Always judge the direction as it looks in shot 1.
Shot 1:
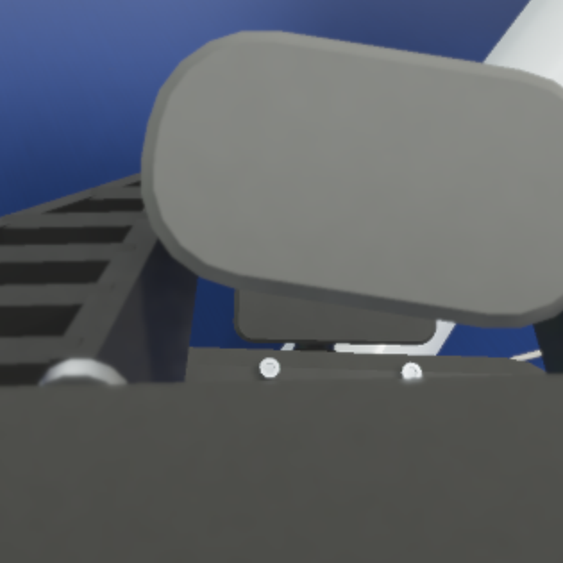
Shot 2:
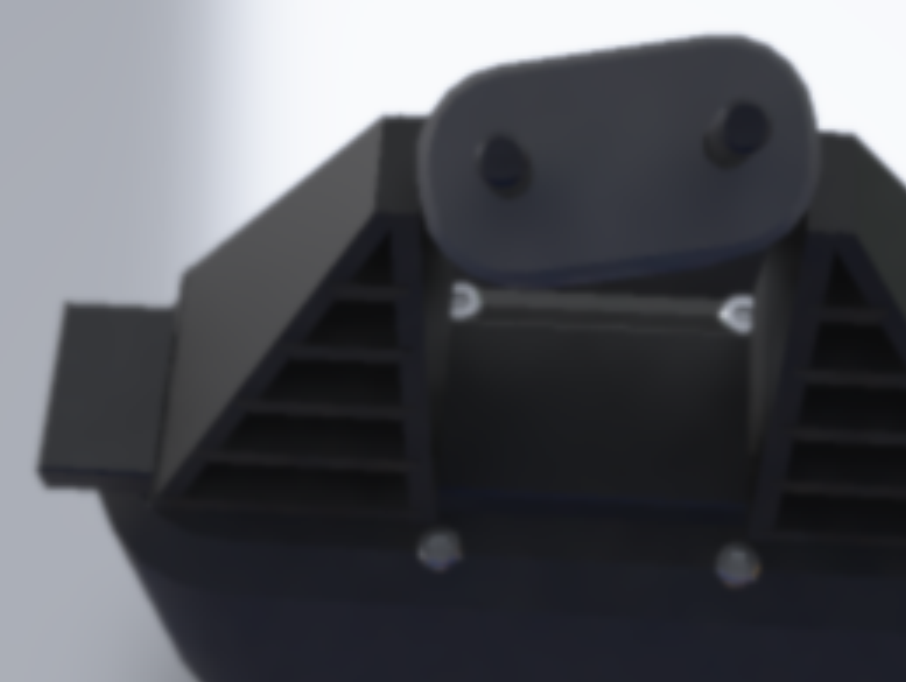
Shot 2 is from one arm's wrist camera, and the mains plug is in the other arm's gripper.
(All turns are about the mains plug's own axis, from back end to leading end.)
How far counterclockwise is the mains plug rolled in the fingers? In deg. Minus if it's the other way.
-10.1
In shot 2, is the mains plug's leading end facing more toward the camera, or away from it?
toward
